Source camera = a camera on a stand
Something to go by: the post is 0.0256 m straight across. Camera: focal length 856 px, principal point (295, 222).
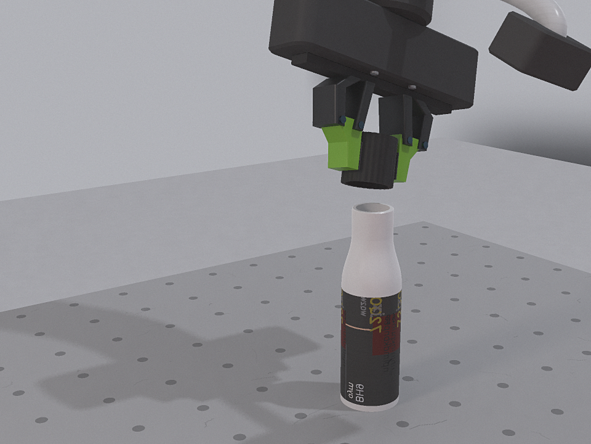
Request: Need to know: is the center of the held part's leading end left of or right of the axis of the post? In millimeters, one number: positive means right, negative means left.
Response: -4
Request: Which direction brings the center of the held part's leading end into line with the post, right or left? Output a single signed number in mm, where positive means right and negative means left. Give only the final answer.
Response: 4
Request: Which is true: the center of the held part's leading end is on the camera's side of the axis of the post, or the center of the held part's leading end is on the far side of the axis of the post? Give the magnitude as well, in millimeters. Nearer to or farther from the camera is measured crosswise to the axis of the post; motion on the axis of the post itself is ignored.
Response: Unclear from this view: probably between 0 mm and 11 mm to the far side. A closer look or another angle would help.
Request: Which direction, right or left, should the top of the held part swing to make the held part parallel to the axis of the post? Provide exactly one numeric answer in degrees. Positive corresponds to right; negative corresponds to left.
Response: -5
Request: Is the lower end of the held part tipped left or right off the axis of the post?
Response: left
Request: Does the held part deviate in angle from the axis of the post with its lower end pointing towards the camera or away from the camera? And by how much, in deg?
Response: 21 deg towards
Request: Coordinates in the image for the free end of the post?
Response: (372, 207)
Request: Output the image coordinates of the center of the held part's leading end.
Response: (366, 185)
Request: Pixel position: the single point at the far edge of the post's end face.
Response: (372, 202)
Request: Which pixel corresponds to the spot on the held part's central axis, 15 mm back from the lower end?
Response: (369, 160)
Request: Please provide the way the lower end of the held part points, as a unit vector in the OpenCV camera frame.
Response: [-0.11, 0.99, -0.09]
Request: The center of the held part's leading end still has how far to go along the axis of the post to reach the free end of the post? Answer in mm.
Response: 13 mm
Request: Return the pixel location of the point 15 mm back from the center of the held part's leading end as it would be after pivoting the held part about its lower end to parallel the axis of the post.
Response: (367, 160)
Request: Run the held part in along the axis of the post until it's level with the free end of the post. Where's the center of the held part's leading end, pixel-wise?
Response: (366, 206)
